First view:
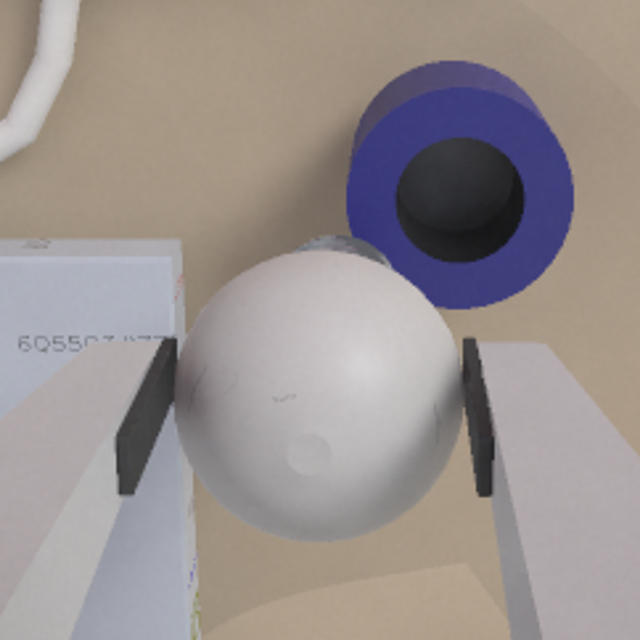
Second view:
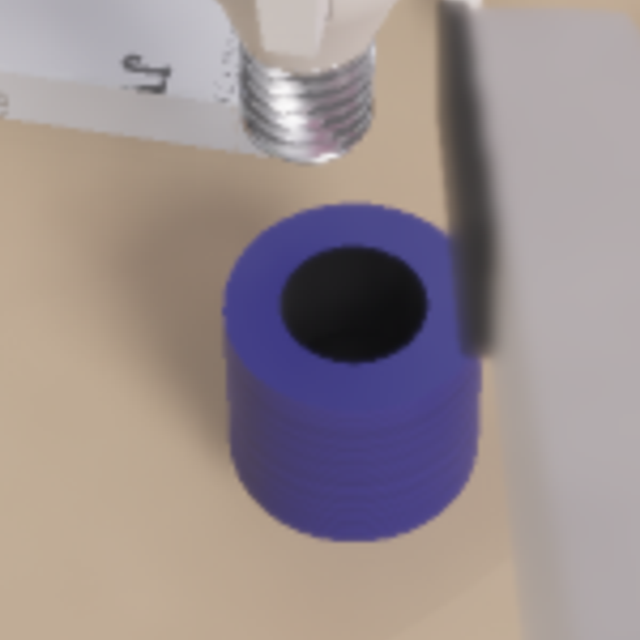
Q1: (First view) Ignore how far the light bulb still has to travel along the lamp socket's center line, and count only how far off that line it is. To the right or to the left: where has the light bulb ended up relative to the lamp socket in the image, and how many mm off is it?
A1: To the left, 14.0 mm
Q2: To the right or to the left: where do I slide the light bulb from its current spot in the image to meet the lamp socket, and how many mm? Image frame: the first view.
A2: To the right, 14.0 mm
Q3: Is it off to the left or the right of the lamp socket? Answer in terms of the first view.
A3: left
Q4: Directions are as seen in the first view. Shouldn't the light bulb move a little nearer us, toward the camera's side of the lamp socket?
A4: Yes
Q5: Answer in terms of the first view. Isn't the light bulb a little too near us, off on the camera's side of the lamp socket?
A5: No
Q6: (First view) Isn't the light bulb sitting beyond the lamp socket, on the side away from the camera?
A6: Yes
